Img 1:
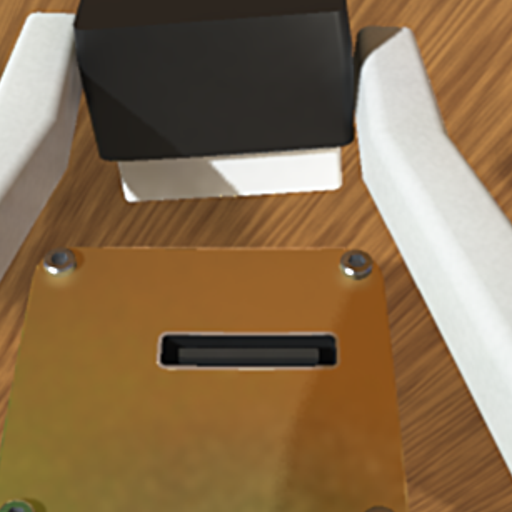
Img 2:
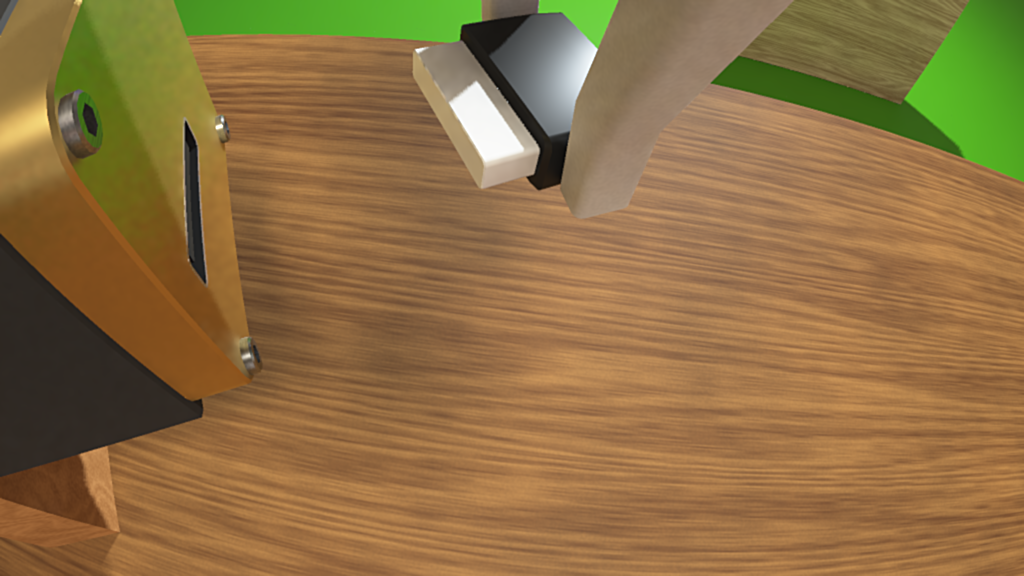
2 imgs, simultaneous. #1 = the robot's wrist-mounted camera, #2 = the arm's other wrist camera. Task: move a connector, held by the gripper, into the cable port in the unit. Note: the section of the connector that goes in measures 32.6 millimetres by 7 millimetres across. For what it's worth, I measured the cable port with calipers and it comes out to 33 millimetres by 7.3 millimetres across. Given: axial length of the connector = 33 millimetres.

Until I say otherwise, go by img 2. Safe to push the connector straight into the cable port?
No. Swing the connector's back end 6° to the near side, pivoting on its leading end. Move the connector 1.4 mm toward the bottom of the picture and 1.5 mm to the near side. Then push it straight in.
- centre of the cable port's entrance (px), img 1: [248, 350]
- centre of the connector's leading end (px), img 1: [233, 181]
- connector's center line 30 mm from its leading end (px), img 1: [211, 12]
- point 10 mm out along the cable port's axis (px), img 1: [248, 319]
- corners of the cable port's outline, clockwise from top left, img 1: [162, 334], [335, 334], [337, 366], [159, 365]
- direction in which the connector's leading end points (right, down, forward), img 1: [0.08, 0.82, 0.57]
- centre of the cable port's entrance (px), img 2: [192, 195]
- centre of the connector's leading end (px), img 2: [444, 113]
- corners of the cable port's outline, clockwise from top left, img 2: [184, 117], [197, 144], [207, 287], [188, 262]
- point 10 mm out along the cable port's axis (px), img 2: [246, 177]
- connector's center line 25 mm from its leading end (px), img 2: [565, 87]
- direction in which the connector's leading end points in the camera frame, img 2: [-0.88, 0.32, -0.34]
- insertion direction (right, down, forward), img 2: [-0.93, 0.29, -0.24]
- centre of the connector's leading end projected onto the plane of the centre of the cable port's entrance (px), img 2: [192, 186]
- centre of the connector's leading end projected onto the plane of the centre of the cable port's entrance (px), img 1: [237, 350]
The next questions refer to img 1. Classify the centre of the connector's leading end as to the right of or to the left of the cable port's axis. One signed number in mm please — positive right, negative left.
-2.1
